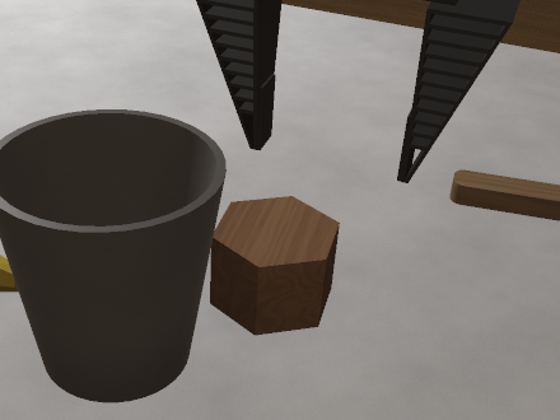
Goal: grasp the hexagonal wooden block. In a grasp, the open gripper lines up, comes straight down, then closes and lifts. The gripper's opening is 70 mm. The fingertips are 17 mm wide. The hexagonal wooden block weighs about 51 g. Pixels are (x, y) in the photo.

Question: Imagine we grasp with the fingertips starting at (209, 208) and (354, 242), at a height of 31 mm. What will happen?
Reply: It's held firmly, and lifts cleanly.
